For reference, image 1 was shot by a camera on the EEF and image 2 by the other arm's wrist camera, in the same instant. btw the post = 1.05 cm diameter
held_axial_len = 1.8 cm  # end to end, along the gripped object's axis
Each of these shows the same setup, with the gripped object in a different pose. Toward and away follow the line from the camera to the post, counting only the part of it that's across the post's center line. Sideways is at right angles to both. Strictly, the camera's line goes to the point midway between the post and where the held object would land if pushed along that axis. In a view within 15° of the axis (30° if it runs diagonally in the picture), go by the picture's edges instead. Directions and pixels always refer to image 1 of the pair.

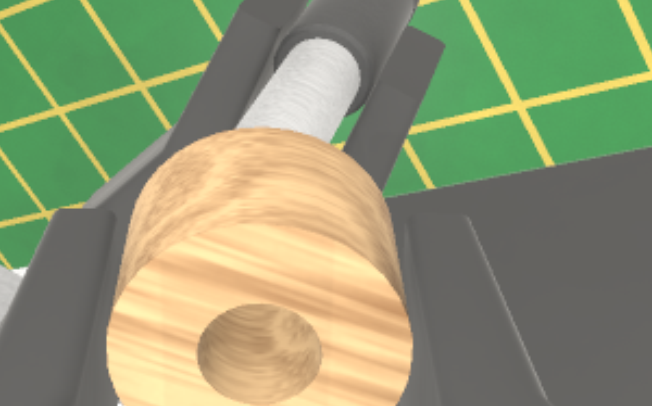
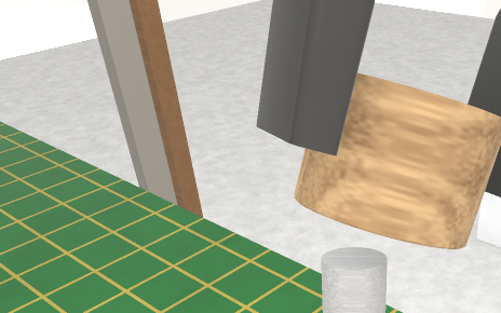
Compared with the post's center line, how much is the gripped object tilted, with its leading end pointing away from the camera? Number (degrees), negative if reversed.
+9

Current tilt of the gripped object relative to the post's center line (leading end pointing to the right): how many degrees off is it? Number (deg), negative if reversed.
-15

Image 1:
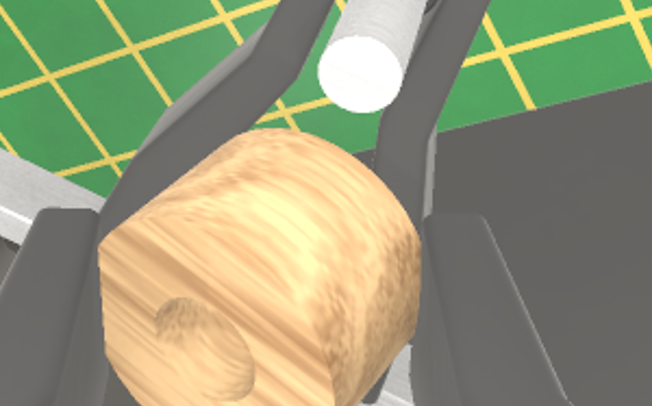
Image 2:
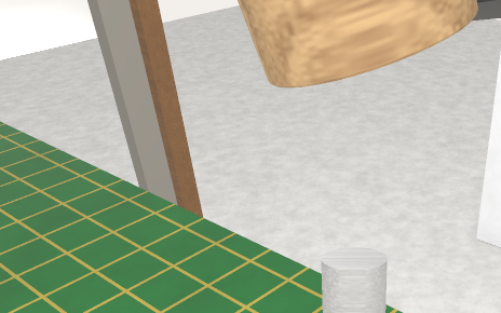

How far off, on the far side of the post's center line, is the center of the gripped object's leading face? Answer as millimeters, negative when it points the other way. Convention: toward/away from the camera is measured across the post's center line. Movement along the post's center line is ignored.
+5

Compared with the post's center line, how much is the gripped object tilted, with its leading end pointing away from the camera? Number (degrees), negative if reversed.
-8

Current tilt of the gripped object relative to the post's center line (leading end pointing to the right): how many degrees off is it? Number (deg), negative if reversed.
+18
